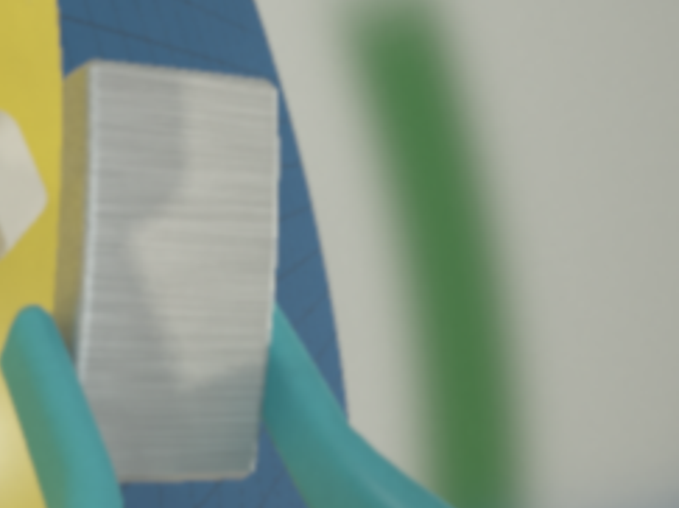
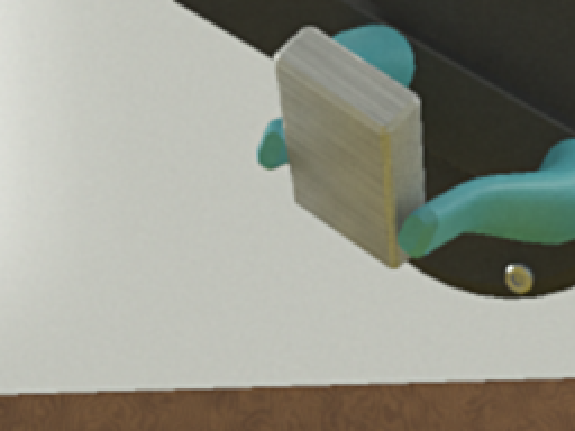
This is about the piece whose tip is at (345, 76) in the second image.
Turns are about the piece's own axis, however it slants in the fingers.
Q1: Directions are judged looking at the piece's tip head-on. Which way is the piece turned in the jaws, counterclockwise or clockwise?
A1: clockwise
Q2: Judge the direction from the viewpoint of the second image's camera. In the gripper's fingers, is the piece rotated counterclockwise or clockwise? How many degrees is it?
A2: clockwise, 6°
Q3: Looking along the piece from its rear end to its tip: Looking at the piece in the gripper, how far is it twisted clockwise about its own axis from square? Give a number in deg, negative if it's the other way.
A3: -6
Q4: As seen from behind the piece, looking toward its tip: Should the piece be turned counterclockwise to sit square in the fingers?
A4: no
